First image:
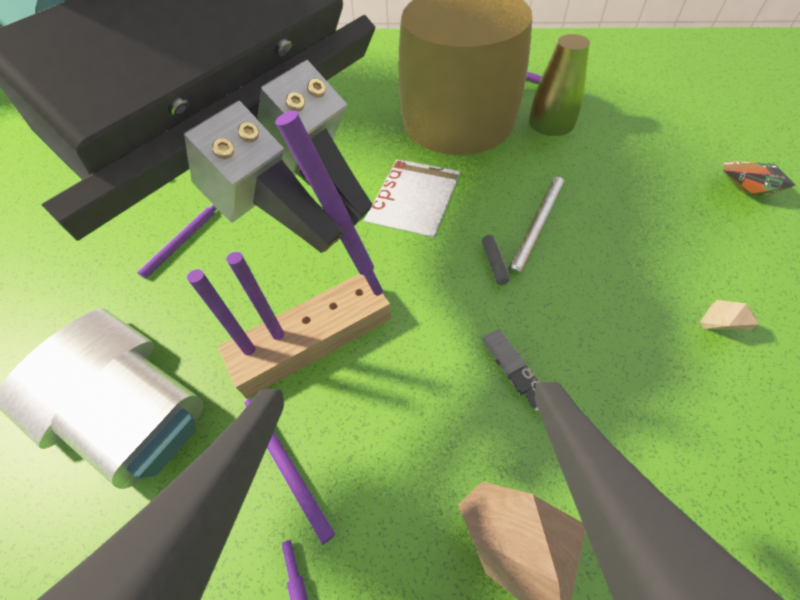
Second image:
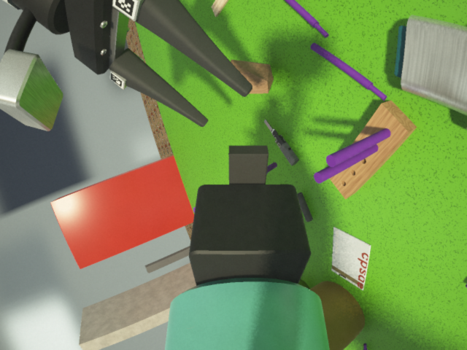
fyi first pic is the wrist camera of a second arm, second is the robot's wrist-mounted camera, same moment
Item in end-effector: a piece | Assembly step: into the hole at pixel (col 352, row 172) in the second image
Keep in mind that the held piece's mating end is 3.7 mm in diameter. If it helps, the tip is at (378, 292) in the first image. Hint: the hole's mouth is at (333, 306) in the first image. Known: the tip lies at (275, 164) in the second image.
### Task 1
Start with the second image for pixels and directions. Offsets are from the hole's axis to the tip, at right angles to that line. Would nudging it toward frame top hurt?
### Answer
Yes
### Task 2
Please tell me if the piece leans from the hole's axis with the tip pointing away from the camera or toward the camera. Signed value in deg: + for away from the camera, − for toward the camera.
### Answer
13
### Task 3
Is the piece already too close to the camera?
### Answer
No
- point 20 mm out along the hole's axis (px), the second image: (335, 182)
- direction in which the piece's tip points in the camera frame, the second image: [0.69, -0.39, 0.61]
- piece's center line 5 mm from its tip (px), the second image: (270, 167)
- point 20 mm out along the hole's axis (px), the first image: (325, 280)
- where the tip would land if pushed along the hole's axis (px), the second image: (318, 146)
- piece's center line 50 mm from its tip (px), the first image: (318, 177)
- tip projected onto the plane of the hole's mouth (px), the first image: (387, 349)
